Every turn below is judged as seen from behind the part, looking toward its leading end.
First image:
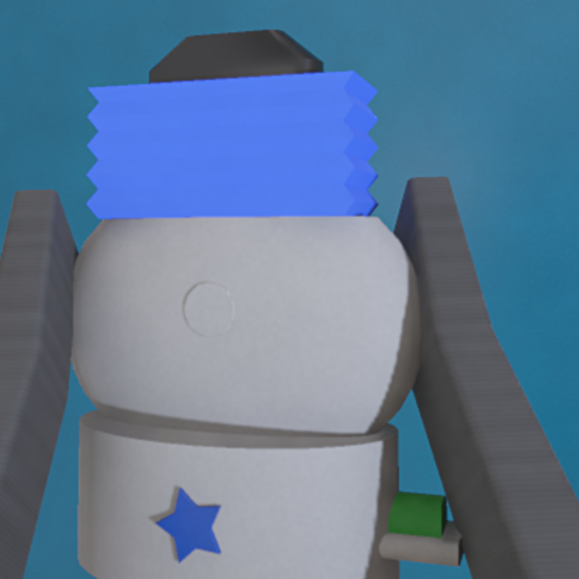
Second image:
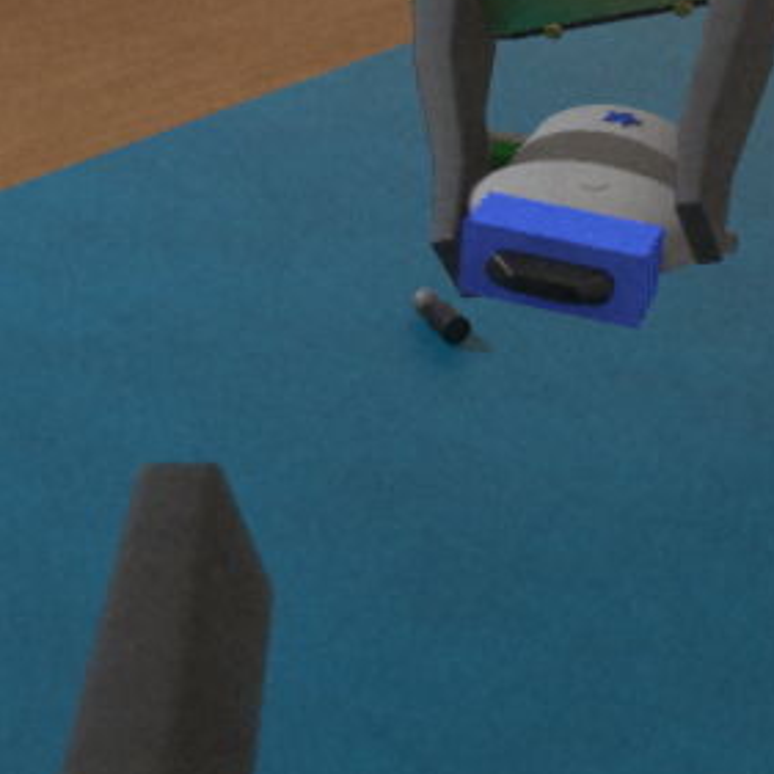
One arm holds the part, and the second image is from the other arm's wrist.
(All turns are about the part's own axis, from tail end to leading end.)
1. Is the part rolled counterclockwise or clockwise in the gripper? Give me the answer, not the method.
counterclockwise
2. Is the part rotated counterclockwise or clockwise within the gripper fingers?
counterclockwise
